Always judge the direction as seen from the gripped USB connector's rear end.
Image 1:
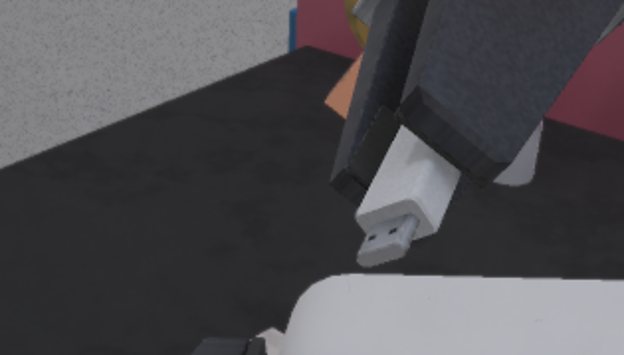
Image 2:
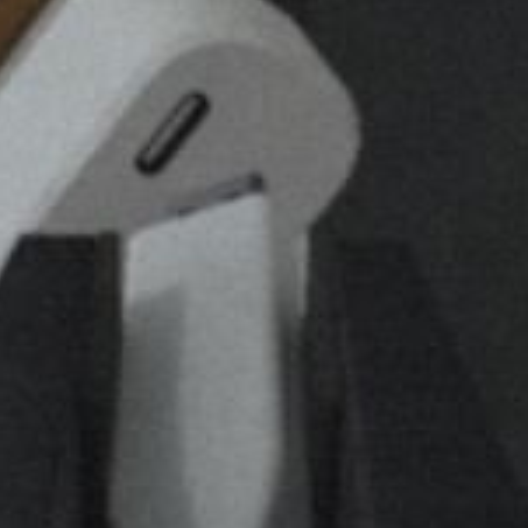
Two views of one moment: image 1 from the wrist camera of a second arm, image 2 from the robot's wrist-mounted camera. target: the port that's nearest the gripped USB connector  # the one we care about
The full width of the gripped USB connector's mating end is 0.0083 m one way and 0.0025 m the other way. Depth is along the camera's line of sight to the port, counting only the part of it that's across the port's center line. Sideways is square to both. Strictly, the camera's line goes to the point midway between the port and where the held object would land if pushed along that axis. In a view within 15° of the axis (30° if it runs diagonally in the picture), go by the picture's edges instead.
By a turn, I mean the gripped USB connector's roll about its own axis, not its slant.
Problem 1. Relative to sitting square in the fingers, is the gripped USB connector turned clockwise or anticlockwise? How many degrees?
Anticlockwise, 22.0 degrees
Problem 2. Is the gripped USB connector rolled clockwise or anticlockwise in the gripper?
Anticlockwise
